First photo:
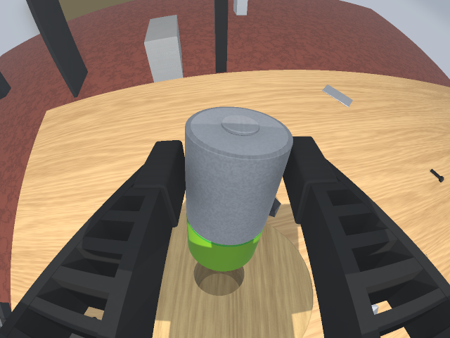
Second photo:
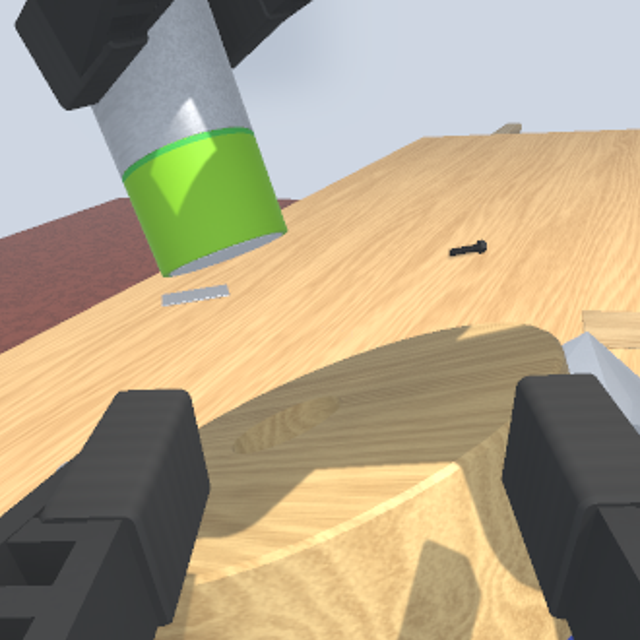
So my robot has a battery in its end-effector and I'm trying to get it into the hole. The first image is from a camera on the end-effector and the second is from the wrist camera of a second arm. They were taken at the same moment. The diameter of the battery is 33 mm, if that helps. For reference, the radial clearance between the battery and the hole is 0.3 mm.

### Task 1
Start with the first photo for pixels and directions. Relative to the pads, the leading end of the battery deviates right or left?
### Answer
left

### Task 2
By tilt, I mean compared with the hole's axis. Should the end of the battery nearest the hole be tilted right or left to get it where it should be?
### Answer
right

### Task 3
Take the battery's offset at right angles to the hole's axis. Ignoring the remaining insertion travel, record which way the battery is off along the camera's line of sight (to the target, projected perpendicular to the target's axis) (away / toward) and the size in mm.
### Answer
Toward, 5 mm

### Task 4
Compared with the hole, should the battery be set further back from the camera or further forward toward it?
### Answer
Further back

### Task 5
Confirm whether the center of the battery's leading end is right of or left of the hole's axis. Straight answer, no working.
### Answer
right

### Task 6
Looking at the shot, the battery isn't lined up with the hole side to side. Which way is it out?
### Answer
Right
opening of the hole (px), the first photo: (219, 272)
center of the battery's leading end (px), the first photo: (221, 241)
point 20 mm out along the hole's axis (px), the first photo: (219, 258)
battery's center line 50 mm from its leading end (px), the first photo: (235, 156)
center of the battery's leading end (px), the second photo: (226, 255)
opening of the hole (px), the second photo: (286, 423)
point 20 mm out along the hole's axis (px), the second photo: (255, 357)
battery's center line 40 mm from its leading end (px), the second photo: (158, 79)
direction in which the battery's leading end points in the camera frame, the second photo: [0.33, 0.90, 0.29]
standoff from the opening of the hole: 46 mm
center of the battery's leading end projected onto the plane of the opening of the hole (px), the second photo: (301, 419)
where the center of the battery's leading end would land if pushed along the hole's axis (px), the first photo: (221, 279)

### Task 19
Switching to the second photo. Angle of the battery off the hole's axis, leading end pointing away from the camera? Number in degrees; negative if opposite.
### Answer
-2

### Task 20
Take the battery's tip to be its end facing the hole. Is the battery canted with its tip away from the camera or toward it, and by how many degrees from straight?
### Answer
Tip toward the camera, 2°
